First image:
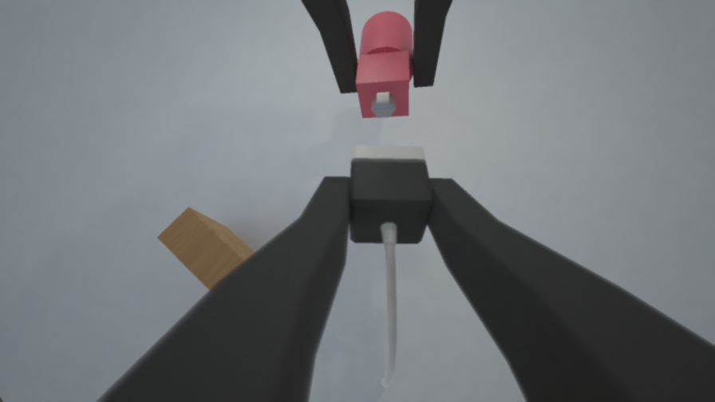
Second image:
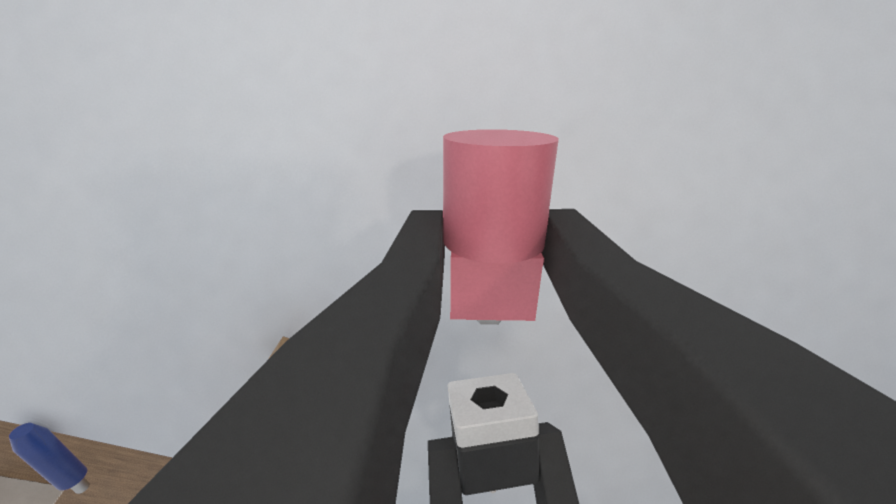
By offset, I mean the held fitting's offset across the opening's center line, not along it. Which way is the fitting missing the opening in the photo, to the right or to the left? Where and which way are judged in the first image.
It's missing it to the right.
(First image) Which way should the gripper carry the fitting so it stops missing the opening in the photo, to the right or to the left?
It should carry it to the left.
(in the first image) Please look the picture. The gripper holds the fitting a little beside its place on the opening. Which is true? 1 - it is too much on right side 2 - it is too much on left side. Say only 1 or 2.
1
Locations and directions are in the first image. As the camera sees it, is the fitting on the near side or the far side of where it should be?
the near side
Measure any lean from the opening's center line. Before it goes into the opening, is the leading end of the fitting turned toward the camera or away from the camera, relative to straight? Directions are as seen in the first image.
away
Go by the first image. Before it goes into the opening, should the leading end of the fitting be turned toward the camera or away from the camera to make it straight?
toward
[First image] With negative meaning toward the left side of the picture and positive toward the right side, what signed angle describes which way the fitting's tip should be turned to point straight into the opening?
+5°
